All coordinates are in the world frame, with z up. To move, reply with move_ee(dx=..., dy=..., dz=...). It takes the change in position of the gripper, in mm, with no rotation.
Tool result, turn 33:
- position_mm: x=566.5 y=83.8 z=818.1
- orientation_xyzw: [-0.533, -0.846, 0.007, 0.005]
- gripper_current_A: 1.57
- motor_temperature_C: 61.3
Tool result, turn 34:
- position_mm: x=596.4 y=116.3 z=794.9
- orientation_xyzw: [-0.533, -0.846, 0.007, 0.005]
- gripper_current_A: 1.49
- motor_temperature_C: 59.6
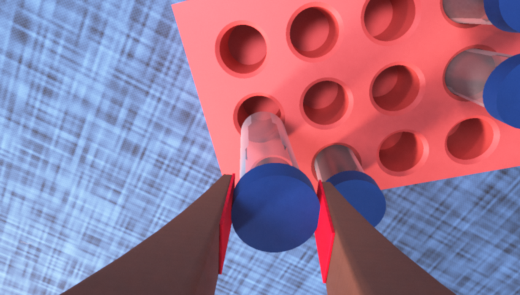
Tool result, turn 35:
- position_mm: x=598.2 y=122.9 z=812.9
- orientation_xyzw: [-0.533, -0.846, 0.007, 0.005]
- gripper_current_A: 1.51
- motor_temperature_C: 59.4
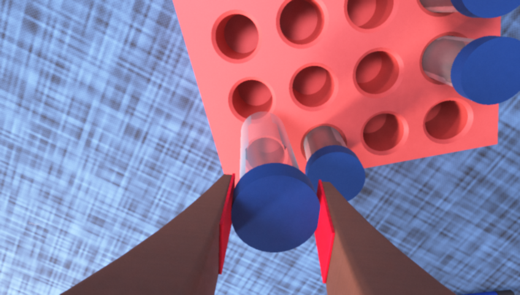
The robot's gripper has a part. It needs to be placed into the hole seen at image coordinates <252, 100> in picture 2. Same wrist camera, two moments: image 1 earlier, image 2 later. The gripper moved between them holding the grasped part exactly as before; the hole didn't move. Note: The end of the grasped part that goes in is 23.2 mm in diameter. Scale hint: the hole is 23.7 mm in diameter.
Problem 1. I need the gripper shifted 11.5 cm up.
move_ee(dx=0.0, dy=0.0, dz=115.0)
